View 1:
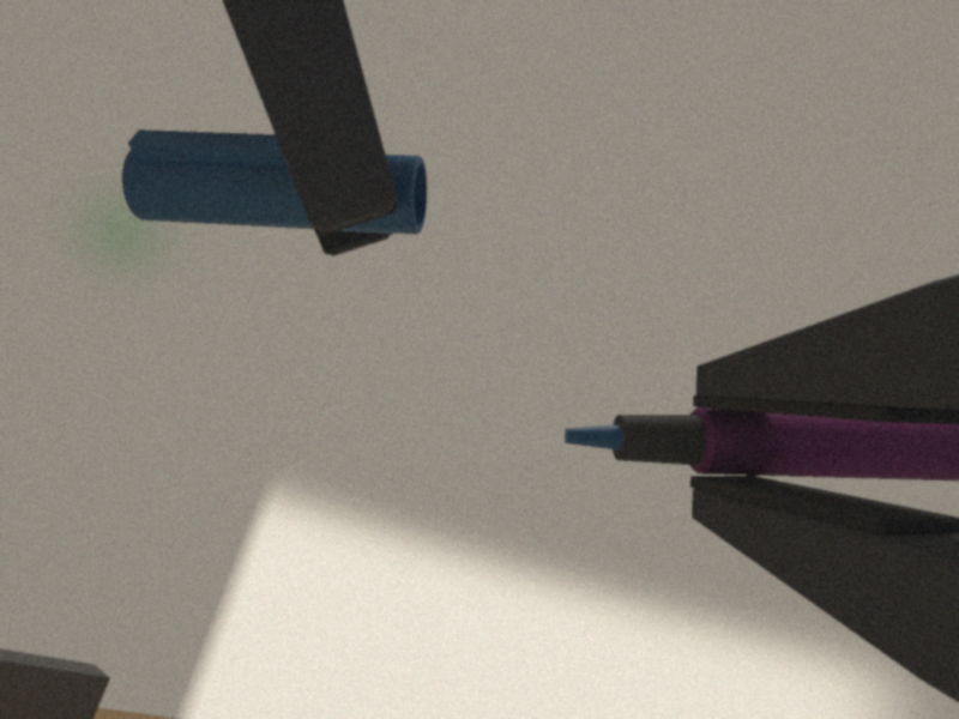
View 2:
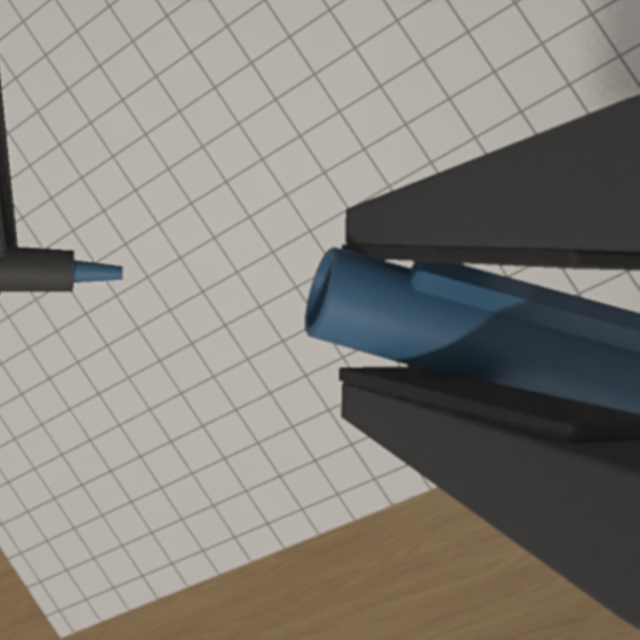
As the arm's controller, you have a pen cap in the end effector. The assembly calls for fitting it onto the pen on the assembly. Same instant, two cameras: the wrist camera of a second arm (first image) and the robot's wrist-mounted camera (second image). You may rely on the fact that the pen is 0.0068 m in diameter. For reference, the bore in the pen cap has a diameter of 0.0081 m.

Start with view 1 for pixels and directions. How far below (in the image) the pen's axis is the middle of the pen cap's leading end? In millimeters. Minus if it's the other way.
-30.2

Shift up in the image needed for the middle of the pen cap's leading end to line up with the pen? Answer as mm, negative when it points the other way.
-30.2

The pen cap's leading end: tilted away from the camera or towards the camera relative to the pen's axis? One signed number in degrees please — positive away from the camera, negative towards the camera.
-14

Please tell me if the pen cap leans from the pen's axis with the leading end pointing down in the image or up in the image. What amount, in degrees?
1 degree down

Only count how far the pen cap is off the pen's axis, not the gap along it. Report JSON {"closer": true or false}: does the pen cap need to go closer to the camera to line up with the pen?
{"closer": true}

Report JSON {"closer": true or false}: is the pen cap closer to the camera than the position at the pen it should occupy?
{"closer": false}
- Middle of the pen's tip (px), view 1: [566, 435]
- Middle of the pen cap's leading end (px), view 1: [420, 195]
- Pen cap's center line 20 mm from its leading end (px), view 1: [272, 189]
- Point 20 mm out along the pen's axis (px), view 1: [413, 430]
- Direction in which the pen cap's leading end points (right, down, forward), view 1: [0.99, 0.07, -0.13]
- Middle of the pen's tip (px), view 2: [122, 273]
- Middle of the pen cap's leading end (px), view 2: [318, 290]
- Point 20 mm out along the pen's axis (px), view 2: [264, 277]
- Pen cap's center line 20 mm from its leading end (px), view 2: [508, 344]
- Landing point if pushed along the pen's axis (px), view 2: [126, 284]
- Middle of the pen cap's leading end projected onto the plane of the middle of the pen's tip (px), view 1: [574, 206]
